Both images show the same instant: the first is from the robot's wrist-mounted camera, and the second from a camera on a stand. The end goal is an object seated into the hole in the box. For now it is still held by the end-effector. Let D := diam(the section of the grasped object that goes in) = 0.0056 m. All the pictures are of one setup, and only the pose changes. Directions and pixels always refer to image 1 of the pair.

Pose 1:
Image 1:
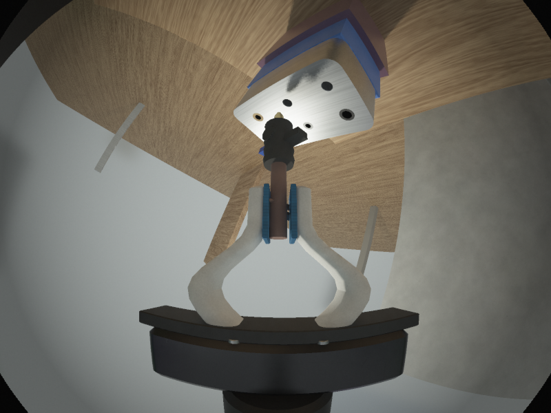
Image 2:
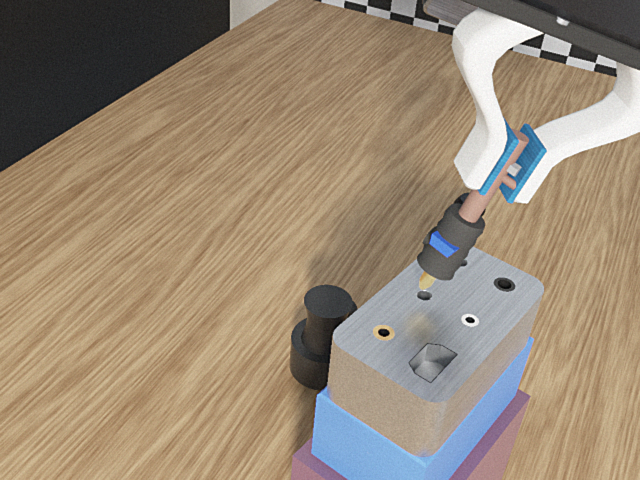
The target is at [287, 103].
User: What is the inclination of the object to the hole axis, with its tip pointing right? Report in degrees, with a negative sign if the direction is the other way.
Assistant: -18
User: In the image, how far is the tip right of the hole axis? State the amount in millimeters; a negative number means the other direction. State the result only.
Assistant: -1.8
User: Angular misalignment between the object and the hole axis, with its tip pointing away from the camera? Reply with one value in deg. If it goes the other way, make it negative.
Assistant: 6

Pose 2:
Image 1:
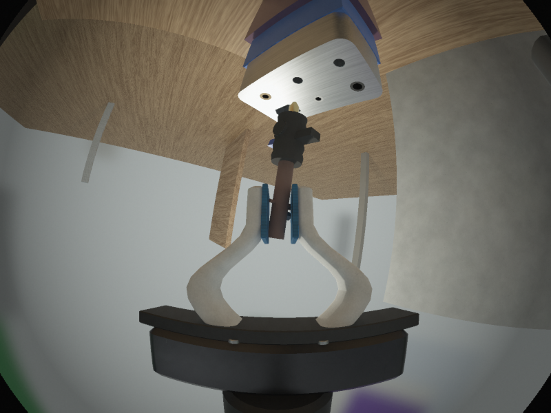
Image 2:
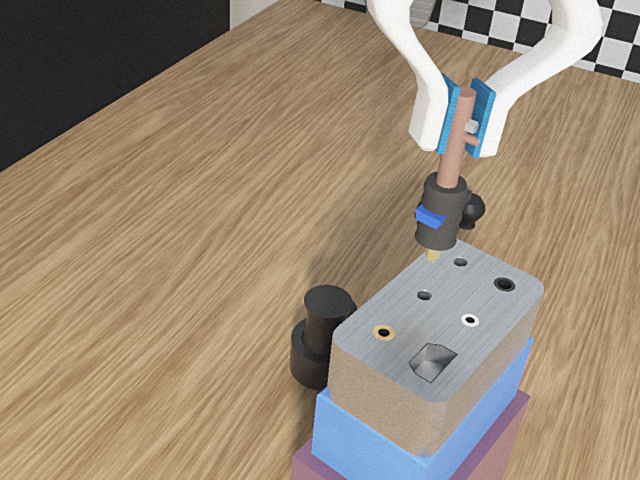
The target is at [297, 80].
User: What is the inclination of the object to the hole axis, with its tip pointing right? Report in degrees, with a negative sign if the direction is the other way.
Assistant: 0
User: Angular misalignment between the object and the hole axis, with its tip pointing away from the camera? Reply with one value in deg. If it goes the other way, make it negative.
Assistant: 0

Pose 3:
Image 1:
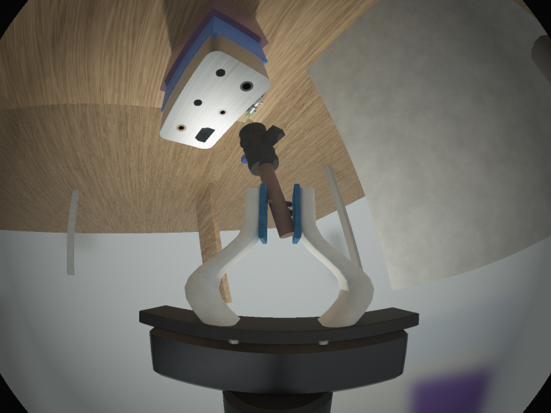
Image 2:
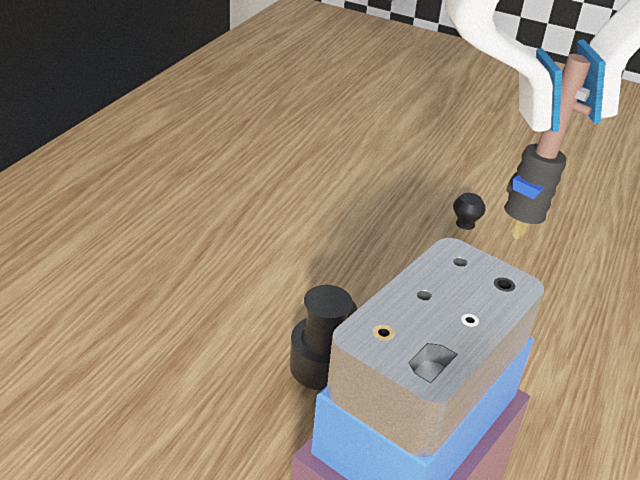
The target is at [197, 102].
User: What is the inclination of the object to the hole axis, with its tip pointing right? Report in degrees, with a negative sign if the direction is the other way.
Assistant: -5
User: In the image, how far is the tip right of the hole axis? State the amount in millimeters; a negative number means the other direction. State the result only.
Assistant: 32.1
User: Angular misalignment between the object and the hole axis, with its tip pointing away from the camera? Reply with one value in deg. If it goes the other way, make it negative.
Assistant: 4
